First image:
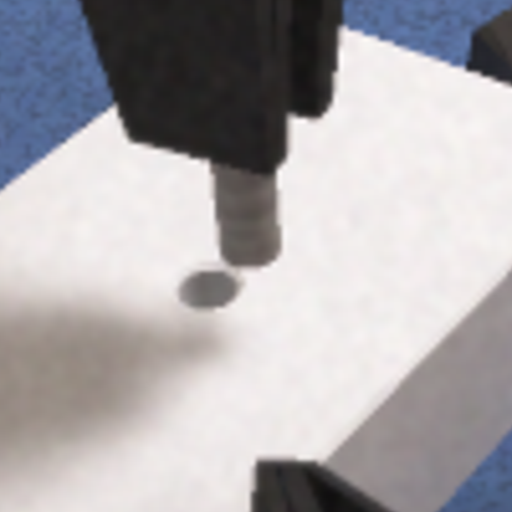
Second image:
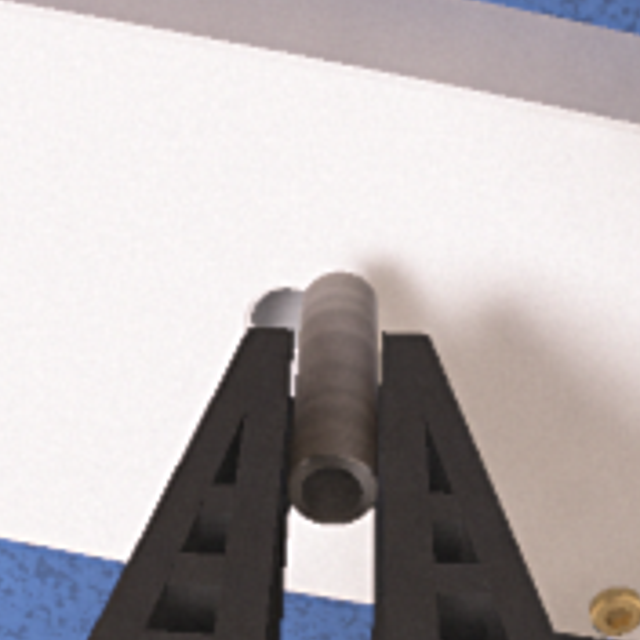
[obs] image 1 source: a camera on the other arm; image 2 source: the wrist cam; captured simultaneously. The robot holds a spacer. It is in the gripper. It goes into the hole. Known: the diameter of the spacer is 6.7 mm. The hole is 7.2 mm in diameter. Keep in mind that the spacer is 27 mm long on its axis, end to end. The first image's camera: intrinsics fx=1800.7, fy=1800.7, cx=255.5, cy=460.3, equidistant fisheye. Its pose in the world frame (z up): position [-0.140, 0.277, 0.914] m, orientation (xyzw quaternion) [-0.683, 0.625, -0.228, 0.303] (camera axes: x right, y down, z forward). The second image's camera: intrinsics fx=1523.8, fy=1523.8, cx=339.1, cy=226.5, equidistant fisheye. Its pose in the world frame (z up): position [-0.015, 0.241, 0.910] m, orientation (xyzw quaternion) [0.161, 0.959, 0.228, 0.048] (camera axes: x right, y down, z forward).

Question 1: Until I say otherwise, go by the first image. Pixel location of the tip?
x=250, y=249
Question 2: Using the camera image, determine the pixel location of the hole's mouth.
x=207, y=285
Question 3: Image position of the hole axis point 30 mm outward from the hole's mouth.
x=183, y=67
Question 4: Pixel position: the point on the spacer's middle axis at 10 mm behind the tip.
x=243, y=174
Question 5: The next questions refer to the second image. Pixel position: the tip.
x=339, y=304
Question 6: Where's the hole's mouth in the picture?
x=287, y=323
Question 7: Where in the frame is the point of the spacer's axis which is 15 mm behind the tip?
x=335, y=398
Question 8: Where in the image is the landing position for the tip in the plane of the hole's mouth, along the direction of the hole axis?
x=342, y=241
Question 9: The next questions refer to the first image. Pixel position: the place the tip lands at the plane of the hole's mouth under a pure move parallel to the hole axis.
x=258, y=333
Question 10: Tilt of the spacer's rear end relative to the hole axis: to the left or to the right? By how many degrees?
0°
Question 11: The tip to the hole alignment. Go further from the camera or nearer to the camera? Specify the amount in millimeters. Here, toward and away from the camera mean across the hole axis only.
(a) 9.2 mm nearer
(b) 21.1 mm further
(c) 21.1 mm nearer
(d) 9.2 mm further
d
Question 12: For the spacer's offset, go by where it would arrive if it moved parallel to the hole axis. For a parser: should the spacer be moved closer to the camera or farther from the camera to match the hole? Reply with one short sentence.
It should be moved farther from the camera.
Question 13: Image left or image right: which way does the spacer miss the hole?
Image right
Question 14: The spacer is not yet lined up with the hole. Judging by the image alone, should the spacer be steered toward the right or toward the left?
Toward the left
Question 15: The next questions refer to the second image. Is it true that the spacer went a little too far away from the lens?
No
